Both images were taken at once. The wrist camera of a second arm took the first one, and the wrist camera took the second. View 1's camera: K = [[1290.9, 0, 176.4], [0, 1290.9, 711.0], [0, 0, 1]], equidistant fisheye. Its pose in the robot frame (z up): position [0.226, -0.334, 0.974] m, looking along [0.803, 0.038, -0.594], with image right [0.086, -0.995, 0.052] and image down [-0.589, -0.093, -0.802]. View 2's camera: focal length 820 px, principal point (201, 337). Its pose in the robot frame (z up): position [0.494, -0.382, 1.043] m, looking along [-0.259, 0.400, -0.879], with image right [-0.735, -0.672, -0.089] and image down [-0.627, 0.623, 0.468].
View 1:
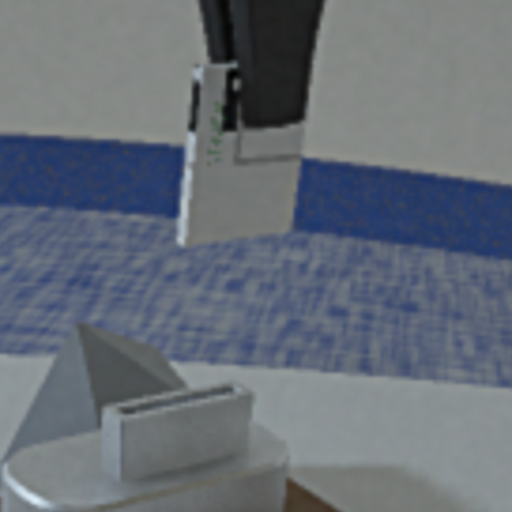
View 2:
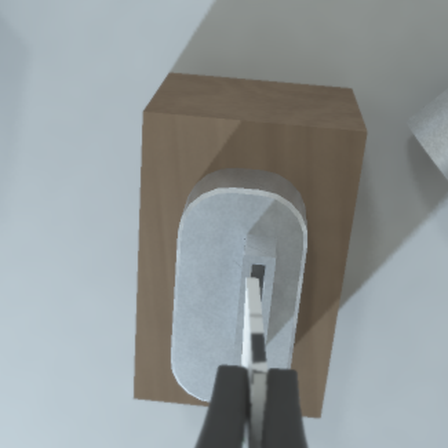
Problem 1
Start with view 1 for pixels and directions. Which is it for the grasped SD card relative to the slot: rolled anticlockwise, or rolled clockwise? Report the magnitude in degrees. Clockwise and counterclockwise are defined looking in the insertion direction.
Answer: 3° anticlockwise
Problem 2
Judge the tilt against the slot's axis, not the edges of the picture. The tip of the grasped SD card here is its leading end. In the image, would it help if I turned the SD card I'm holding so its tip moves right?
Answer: Yes
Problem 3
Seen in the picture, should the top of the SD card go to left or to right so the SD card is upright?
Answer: left
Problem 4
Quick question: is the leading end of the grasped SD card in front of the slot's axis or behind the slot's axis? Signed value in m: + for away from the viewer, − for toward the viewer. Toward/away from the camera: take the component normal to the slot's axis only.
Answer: 0.007
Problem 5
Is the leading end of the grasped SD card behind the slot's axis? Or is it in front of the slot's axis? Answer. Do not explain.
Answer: behind
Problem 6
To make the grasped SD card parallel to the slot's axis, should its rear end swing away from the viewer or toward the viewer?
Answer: away
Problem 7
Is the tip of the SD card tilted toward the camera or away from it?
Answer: away
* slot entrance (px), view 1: (180, 399)
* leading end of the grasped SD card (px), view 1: (235, 237)
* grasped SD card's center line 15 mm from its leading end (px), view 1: (245, 157)
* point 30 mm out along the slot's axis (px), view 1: (189, 240)
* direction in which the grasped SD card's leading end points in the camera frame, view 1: [-0.09, 0.76, 0.64]
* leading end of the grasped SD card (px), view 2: (248, 338)
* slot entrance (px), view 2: (253, 317)
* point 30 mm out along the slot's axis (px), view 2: (247, 389)
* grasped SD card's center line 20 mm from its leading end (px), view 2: (252, 398)
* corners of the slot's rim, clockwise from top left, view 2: (252, 264), (265, 265), (253, 367), (241, 365)
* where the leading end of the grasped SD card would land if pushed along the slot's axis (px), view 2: (254, 273)
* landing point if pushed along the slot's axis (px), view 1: (224, 388)
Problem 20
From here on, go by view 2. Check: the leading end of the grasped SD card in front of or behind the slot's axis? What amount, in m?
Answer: 0.010 m in front
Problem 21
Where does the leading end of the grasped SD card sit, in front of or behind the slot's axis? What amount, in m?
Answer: 0.010 m in front
